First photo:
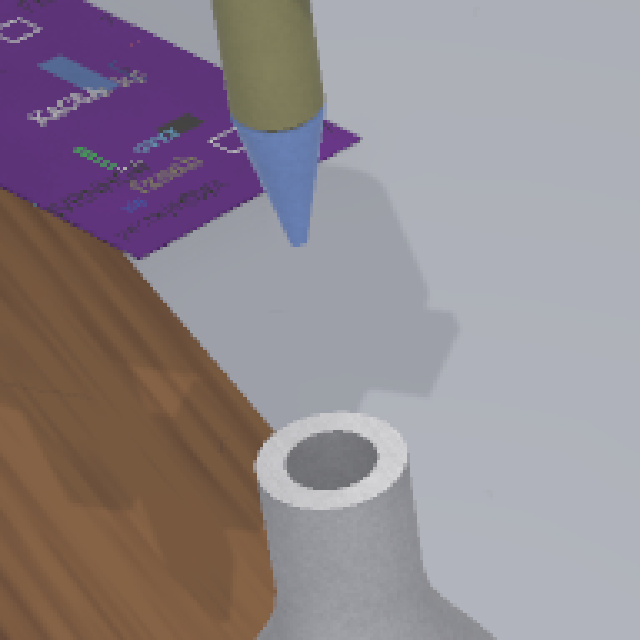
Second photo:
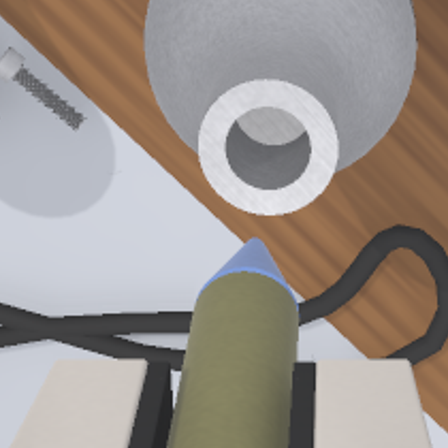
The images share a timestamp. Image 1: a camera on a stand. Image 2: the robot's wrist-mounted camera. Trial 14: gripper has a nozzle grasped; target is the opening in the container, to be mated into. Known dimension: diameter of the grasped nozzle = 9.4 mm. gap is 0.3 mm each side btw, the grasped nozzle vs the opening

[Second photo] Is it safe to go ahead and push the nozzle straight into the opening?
Yes. It's lined up and straight, so push it straight in.
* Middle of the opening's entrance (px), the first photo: (331, 460)
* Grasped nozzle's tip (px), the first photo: (298, 240)
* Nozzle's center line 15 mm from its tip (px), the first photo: (279, 119)
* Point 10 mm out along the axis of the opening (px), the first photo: (319, 387)
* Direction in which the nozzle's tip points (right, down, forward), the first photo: [0.03, 0.74, 0.67]
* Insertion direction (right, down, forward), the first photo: [0.03, 0.74, 0.67]
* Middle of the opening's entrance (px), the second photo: (268, 148)
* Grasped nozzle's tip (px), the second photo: (255, 246)
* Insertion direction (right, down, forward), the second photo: [0.00, -0.51, 0.86]
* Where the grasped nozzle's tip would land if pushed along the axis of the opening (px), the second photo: (267, 149)
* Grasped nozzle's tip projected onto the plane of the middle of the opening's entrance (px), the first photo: (332, 459)
